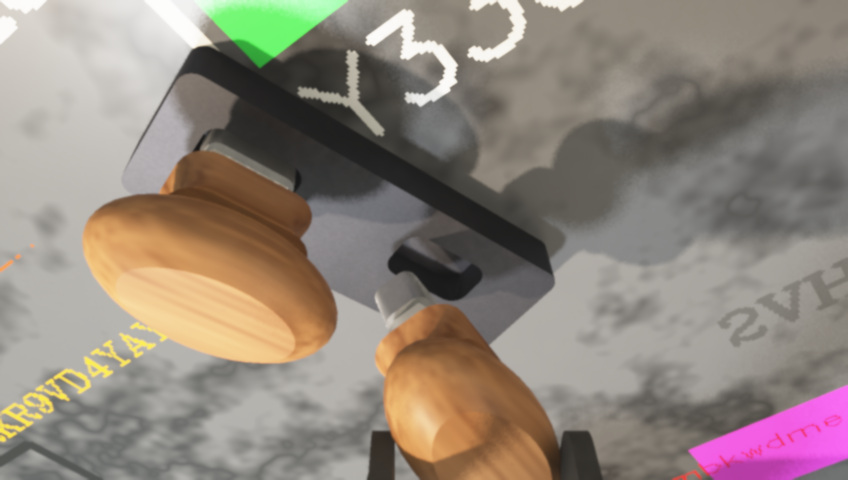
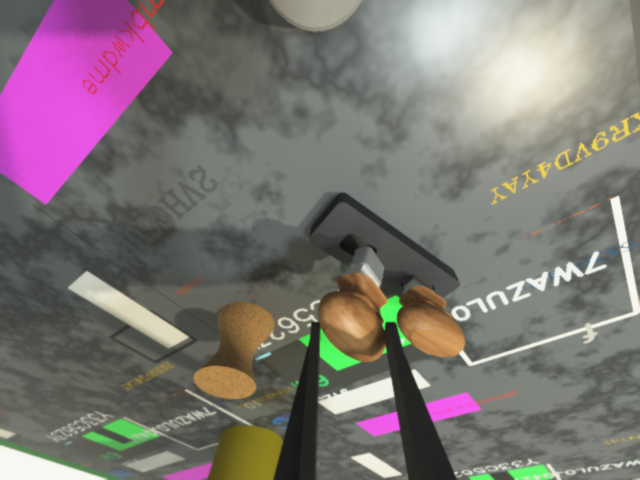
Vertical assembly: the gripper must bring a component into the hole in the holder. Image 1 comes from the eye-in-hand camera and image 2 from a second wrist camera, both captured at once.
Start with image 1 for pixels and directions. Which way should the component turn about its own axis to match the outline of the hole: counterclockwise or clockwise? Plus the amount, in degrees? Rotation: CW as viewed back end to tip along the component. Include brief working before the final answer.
Across its tip, its midline runs from [394, 319] to [429, 294]
Matched to the hole, that would run from [400, 323] to [424, 289]
So it's rolled about 23° clockwise
=> 23° counterclockwise
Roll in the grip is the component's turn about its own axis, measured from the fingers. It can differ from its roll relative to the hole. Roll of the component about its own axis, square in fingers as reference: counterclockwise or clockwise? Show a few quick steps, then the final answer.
Across its tip, its midline runs from [394, 319] to [429, 294]
Square in the fingers, that would run from [391, 310] to [432, 303]
So it's rolled about 33° counterclockwise
=> counterclockwise
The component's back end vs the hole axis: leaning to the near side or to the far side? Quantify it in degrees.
11° to the near side
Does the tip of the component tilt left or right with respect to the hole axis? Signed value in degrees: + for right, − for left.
-14
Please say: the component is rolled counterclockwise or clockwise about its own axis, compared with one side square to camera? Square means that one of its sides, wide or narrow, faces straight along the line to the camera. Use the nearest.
counterclockwise
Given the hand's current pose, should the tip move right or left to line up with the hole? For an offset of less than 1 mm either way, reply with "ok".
right
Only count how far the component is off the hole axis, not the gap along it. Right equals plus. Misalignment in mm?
-5.8 mm
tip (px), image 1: [412, 307]
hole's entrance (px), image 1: [435, 270]
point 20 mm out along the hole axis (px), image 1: [441, 334]
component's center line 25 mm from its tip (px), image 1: [446, 376]
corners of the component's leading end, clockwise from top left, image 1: [371, 293], [407, 267], [450, 319], [416, 344]
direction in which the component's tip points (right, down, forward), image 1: [-0.27, -0.44, 0.86]
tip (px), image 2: [369, 259]
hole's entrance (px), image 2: [358, 248]
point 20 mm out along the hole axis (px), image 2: [359, 271]
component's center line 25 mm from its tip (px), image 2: [360, 297]
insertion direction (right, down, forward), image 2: [0.04, -0.58, 0.81]
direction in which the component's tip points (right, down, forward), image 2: [0.27, -0.71, 0.65]
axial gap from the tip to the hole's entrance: 10.8 mm
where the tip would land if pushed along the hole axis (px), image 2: [368, 247]
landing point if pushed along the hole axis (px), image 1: [410, 273]
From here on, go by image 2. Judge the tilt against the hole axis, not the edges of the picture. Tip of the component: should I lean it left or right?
Left.
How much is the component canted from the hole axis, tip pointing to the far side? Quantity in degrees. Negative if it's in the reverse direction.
-10
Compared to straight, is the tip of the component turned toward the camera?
Yes
